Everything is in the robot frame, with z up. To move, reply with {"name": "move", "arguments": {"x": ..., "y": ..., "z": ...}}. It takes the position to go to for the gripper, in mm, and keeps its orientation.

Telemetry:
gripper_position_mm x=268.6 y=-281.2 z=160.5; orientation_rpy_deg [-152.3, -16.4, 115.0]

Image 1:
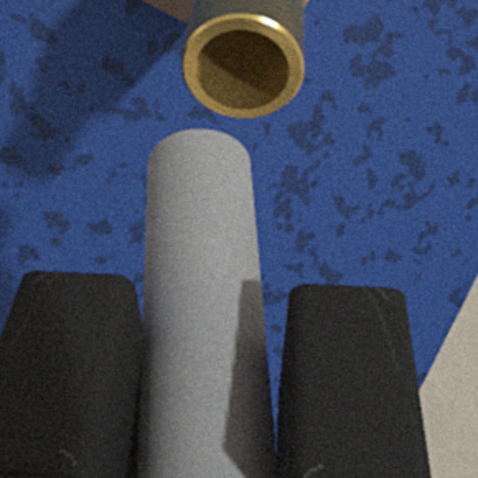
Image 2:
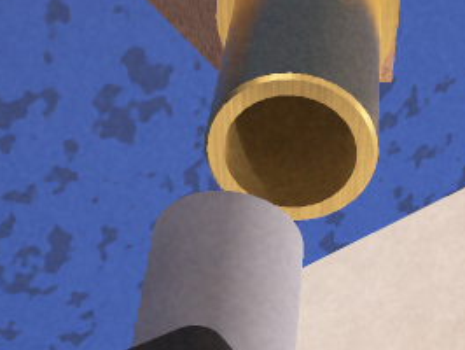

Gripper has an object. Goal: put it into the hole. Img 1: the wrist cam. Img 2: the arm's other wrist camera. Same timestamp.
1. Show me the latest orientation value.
[-152.3, -16.4, 115.0]
